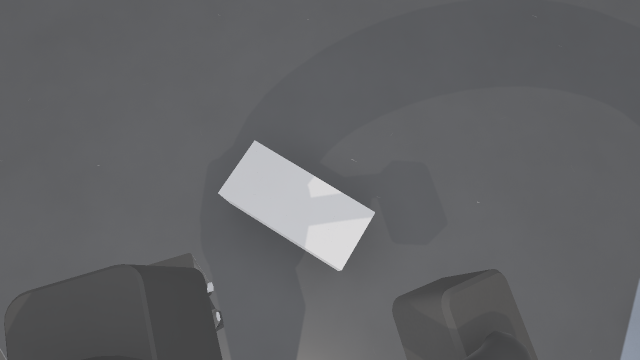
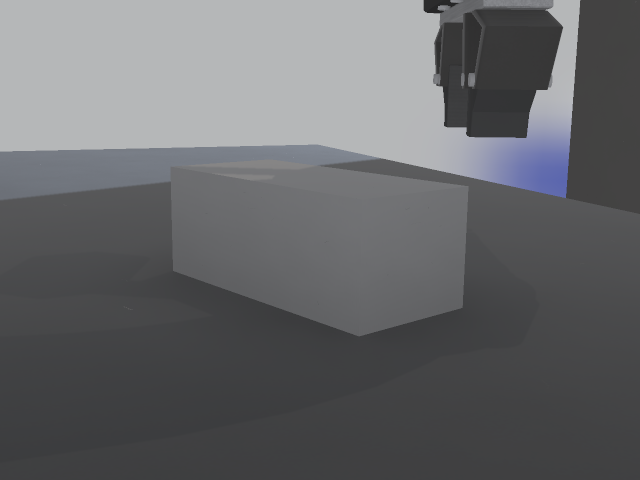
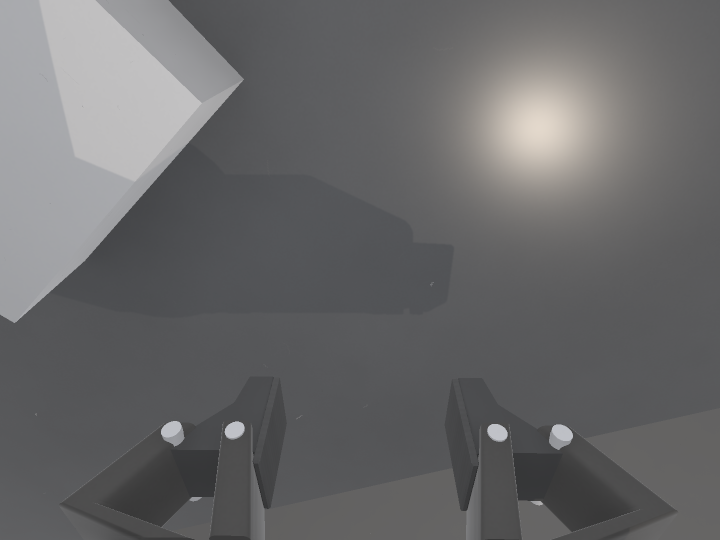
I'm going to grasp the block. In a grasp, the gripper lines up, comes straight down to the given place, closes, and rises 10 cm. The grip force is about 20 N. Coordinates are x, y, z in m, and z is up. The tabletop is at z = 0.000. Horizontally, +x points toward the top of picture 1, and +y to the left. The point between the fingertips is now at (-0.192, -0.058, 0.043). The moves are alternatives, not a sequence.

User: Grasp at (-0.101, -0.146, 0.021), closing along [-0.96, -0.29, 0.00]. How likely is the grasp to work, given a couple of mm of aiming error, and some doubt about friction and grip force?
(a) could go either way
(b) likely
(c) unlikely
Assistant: c

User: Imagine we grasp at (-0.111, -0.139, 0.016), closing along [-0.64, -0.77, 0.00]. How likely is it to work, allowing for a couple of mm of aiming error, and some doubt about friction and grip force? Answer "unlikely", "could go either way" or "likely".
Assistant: unlikely

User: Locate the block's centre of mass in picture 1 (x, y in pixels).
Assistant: (297, 207)

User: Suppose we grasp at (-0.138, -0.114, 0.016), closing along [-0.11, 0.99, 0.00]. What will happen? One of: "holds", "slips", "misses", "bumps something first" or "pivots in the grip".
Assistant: slips

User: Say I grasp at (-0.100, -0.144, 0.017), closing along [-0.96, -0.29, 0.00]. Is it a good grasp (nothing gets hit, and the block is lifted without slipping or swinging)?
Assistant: No.

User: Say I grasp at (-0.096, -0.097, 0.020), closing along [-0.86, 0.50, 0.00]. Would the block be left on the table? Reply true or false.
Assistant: false
